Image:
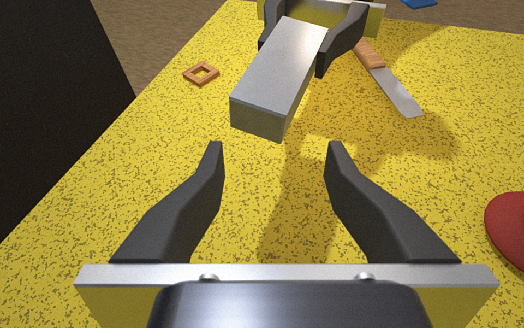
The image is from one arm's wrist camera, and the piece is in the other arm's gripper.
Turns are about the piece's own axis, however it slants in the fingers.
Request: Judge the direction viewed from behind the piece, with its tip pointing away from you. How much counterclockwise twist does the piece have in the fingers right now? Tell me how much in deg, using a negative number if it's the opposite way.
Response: 7
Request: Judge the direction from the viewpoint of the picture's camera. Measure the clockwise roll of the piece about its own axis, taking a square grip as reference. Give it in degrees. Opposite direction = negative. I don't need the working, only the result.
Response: 7
